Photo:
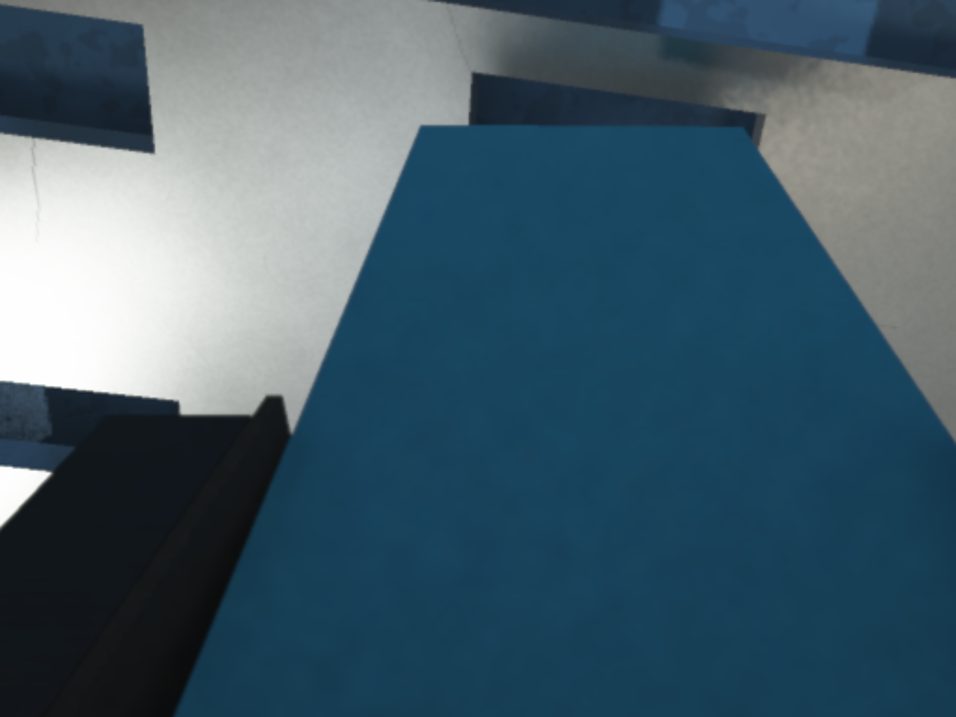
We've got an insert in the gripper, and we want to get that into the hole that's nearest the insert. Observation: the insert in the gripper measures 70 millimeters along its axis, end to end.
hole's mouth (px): x=611, y=155
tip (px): x=584, y=186
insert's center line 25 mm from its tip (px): x=597, y=299
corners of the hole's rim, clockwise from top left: x=471, y=71, x=766, y=114, x=740, y=232, x=463, y=195
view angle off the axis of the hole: 21 degrees
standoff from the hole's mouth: 16 mm
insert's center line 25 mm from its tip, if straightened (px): x=566, y=293
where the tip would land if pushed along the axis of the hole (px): x=592, y=140
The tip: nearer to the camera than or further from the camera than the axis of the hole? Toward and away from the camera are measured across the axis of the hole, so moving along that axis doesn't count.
nearer
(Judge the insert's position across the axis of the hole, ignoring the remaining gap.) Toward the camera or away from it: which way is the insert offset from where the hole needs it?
Toward
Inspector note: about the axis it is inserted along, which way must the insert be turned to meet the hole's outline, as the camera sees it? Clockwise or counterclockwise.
clockwise
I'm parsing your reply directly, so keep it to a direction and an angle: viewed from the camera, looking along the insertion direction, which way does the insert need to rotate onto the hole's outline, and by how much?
clockwise 6°
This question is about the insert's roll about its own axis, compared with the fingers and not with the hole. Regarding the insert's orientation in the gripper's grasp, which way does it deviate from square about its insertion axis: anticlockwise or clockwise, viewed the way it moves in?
Clockwise
